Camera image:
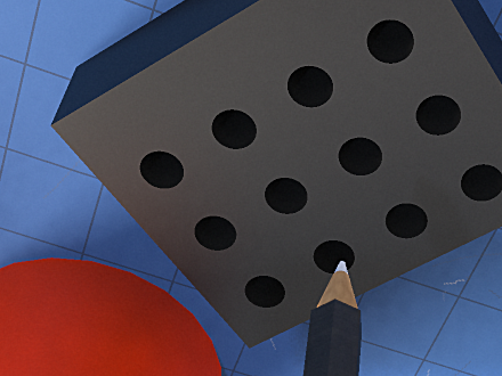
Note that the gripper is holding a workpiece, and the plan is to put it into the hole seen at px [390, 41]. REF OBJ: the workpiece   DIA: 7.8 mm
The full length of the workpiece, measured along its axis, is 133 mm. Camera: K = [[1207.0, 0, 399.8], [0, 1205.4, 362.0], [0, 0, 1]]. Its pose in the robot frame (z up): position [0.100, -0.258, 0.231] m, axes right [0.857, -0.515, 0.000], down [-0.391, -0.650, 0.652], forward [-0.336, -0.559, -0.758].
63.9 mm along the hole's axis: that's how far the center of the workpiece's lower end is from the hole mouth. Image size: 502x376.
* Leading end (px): (342, 263)
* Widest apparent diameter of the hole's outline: 47 px
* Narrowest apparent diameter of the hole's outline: 44 px
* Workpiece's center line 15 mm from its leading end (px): (335, 328)
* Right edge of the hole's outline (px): (414, 43)
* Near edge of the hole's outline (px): (391, 19)
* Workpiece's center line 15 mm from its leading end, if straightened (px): (338, 328)
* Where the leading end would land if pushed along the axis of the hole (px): (354, 60)

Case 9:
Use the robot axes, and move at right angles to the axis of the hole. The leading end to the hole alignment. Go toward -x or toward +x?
+x

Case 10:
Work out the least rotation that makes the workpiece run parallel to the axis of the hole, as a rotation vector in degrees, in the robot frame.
[1, 1, 0]

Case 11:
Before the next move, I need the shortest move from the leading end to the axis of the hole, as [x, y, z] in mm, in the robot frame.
[7.6, -0.3, 0.0]

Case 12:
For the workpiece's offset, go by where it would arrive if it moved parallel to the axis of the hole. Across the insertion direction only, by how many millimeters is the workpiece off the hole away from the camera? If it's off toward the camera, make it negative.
+4.0 mm
